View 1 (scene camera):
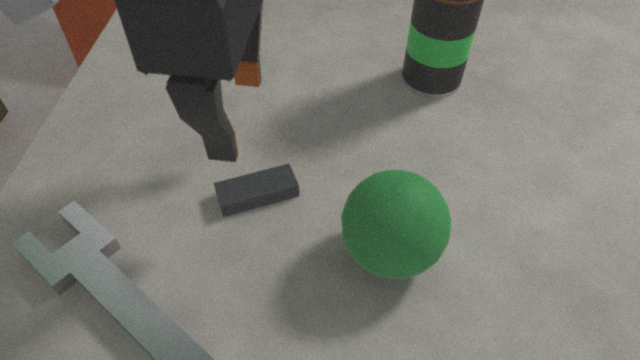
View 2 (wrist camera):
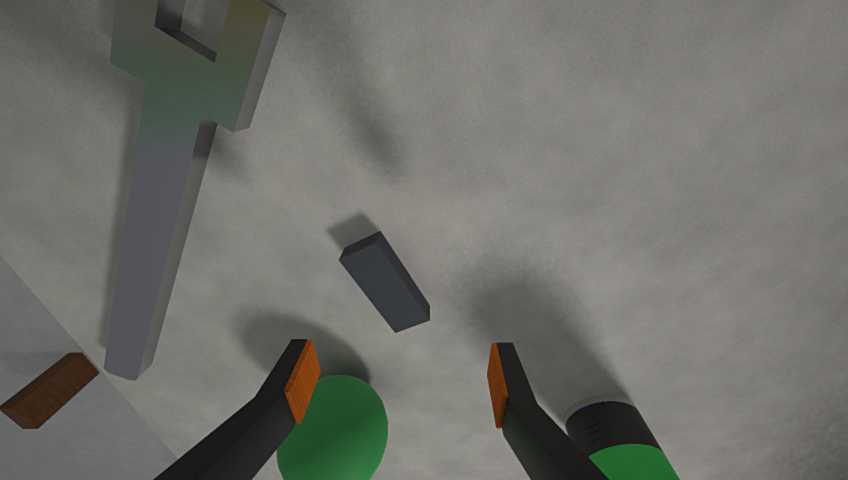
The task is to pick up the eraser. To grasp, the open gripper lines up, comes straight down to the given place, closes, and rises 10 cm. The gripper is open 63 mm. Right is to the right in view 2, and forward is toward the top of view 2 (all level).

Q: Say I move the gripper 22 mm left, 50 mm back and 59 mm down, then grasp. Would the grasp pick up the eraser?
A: No.

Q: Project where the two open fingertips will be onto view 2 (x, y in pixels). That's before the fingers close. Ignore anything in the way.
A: (327, 330) and (429, 332)

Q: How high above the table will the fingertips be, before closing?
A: 4 mm

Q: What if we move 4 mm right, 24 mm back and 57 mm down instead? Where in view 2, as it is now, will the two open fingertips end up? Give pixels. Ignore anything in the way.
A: (364, 302) and (474, 304)

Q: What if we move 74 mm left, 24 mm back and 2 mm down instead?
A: (153, 387) and (301, 390)

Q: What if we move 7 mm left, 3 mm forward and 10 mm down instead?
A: (306, 329) and (466, 331)

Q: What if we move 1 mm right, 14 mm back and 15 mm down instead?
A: (336, 349) and (481, 352)

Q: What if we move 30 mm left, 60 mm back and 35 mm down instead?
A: (304, 374) and (414, 377)

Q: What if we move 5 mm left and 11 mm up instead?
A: (290, 382) and (478, 386)

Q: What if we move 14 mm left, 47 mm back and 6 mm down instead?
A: (309, 414) and (445, 418)
